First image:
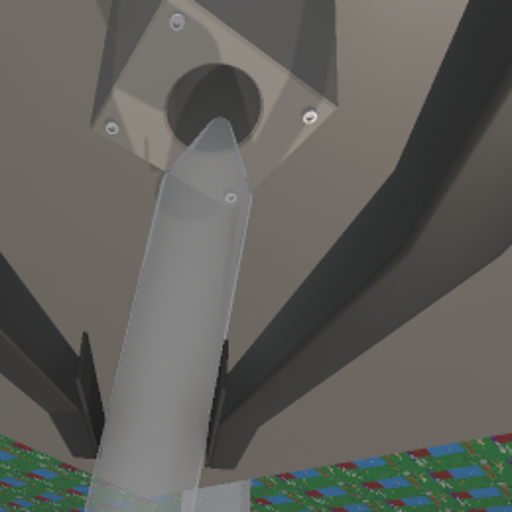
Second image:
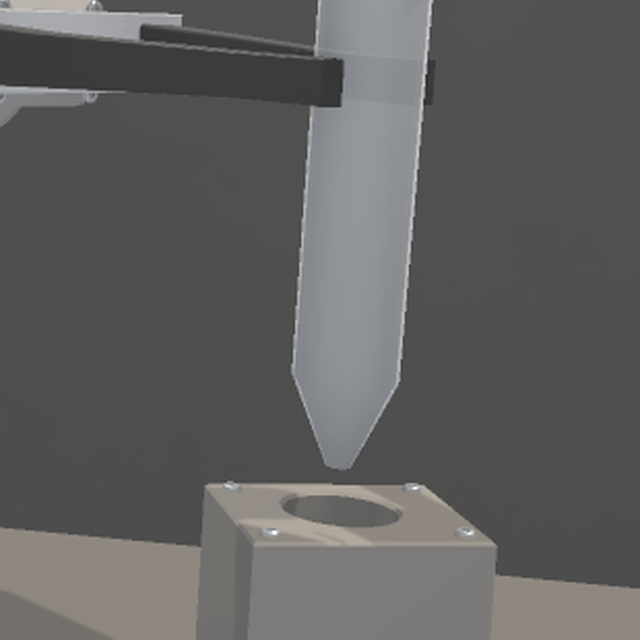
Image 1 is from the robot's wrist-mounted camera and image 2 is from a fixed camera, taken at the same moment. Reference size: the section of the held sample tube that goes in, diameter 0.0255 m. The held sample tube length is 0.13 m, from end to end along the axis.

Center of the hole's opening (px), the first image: (212, 113)
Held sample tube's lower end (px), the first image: (220, 127)
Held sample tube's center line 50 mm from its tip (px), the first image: (187, 279)
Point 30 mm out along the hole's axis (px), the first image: (206, 190)
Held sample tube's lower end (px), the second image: (338, 463)
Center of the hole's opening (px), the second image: (340, 508)
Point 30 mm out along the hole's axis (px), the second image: (348, 387)
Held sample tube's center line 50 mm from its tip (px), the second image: (353, 268)
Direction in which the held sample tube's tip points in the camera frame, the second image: [-0.03, 0.97, 0.24]
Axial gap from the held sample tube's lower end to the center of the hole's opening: 0.0099 m
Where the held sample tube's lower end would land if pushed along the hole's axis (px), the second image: (335, 503)
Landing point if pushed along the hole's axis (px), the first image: (221, 102)

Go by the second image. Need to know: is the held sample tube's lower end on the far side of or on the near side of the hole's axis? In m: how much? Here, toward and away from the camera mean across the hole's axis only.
Far side, 0.0040 m

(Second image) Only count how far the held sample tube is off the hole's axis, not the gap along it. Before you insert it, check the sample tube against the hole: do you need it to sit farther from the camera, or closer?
Closer

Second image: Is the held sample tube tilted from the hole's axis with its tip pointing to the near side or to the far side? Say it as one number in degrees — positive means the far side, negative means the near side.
9

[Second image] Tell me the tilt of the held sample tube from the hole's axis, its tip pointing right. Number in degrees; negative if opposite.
-1

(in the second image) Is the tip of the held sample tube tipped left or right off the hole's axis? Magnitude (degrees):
Left, 1°

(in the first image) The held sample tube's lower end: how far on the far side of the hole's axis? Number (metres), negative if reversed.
-0.0034
